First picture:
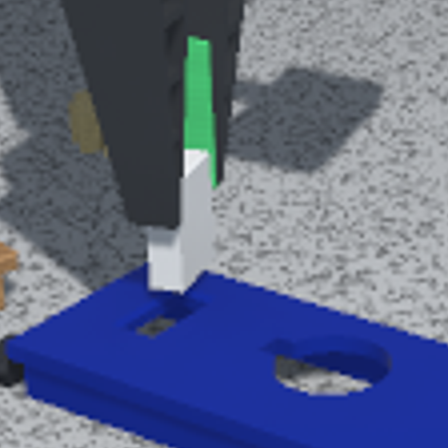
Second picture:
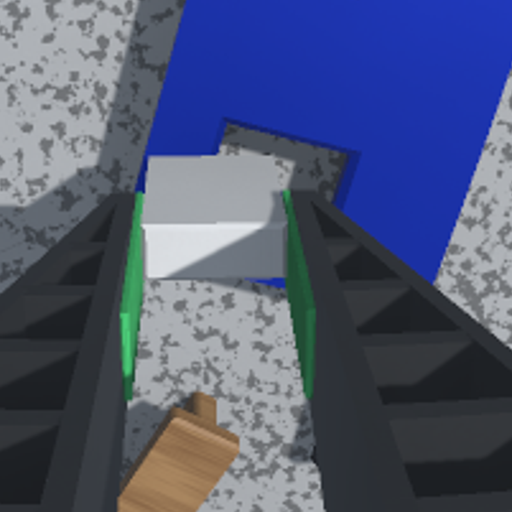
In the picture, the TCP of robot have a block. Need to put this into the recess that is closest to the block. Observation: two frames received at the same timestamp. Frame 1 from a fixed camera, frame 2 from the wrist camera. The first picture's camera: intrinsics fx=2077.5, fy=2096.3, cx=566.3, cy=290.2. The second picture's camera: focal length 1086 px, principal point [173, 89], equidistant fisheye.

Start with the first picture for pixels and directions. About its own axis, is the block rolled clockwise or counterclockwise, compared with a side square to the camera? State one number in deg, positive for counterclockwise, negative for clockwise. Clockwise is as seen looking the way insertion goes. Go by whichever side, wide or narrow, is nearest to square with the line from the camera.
-25
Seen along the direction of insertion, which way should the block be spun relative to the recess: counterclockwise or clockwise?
It should be spun clockwise.
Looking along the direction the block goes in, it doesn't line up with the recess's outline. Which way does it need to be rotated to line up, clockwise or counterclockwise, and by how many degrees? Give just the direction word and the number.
clockwise 16
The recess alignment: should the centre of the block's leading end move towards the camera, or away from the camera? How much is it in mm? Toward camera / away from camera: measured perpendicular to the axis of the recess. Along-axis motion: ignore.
12 mm towards
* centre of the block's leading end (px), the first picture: [183, 274]
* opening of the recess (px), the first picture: [165, 310]
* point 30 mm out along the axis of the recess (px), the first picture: [157, 209]
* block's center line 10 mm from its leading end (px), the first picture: [181, 241]
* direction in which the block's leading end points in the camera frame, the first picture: [-0.02, 0.89, 0.45]
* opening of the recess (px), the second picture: [281, 169]
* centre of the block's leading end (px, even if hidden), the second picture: [211, 179]
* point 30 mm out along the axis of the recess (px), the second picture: [295, 233]
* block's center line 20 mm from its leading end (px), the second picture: [213, 221]
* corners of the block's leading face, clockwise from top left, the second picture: [153, 159], [269, 157], [268, 198], [154, 200]
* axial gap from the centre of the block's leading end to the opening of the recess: 5 mm
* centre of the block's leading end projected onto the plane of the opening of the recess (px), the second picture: [211, 170]
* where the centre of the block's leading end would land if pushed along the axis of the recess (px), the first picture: [184, 289]
